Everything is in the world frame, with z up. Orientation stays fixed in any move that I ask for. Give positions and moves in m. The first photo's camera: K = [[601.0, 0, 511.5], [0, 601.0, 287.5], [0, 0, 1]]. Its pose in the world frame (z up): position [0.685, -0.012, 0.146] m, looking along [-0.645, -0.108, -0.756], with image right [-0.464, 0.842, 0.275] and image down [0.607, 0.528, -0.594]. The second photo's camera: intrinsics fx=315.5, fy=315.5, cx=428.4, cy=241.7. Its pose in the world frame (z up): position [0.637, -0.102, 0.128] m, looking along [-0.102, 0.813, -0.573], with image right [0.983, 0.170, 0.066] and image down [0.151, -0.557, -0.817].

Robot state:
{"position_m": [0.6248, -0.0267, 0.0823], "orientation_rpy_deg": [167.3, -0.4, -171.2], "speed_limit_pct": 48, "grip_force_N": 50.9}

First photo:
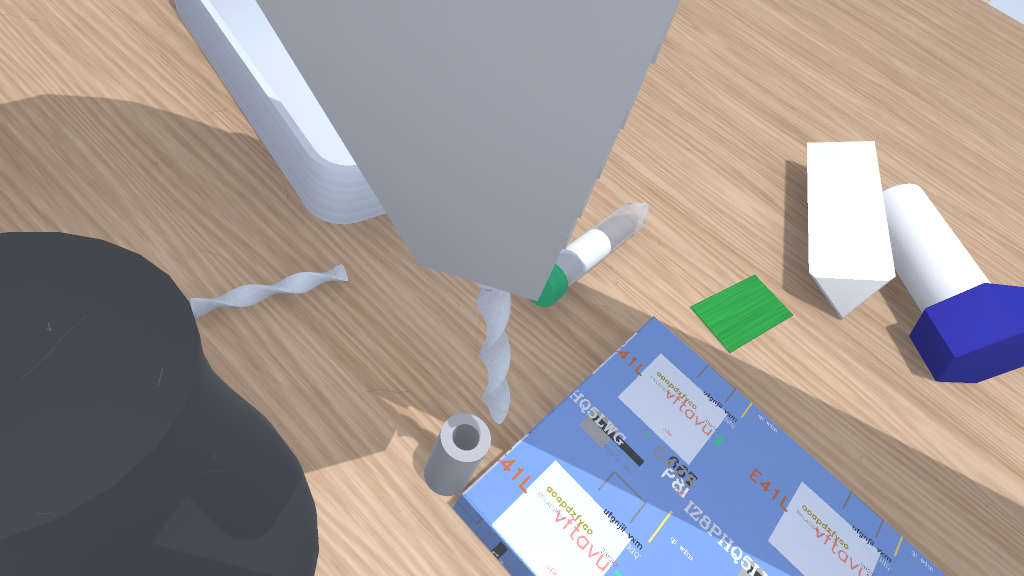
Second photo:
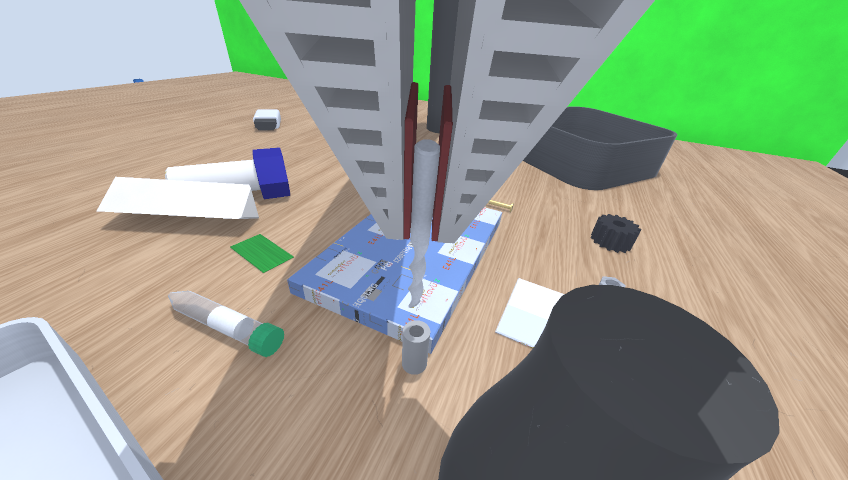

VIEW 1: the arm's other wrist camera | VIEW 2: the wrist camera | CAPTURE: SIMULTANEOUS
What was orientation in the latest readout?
[167.3, -0.4, -171.2]
